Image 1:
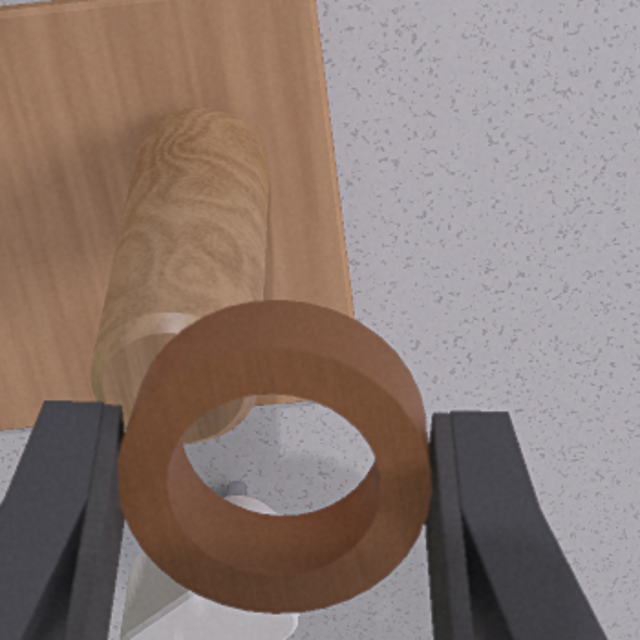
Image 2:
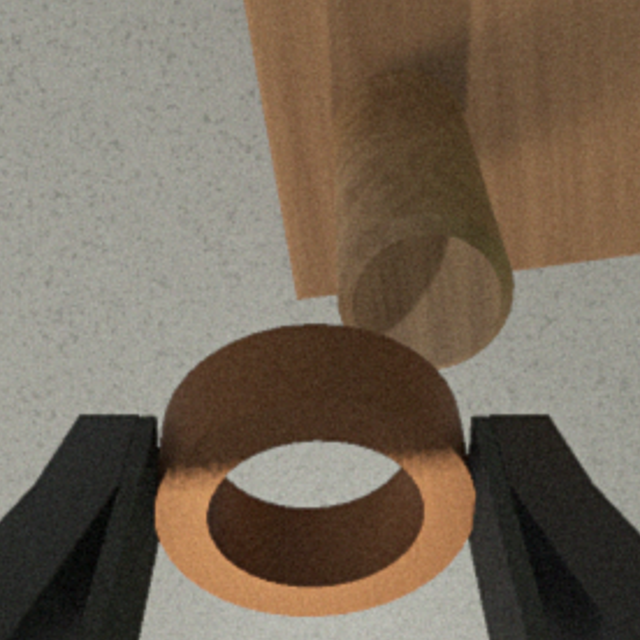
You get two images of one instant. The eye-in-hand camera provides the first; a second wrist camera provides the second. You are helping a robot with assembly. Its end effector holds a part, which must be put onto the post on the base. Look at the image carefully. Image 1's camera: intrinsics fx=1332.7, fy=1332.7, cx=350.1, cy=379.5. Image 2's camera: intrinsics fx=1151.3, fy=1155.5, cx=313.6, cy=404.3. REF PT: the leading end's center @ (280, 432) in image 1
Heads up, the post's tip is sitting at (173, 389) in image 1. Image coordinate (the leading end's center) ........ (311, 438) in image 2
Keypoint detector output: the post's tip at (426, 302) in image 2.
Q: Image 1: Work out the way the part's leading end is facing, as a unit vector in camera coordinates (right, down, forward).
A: [0.01, -0.47, 0.88]
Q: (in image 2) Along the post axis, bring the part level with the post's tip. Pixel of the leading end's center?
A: (312, 359)
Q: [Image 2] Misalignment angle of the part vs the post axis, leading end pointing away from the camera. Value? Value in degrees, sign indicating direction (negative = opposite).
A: -10
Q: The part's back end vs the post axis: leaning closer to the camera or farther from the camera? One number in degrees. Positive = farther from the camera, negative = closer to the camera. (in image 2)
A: 10
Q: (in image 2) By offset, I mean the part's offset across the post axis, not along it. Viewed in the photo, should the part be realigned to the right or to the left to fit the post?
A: Right
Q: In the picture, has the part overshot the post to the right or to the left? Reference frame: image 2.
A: It has overshot to the left.
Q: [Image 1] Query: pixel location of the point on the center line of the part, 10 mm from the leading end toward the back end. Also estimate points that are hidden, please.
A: (275, 474)
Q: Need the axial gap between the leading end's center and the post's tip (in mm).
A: 19
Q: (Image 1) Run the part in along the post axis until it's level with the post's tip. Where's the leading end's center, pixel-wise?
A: (282, 342)
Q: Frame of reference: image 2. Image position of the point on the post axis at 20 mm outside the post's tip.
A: (440, 383)
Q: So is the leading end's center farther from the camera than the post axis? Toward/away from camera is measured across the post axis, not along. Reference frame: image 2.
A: yes
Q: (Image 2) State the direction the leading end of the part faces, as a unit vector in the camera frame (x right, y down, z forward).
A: [-0.04, -0.68, 0.73]
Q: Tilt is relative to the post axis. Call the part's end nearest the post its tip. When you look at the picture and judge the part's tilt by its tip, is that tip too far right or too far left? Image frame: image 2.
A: The tip is too far left.
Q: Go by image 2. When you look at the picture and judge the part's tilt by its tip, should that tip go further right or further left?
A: The tip should go further right.
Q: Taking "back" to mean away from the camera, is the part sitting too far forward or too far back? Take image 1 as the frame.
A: too far forward
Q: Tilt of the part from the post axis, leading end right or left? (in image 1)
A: right
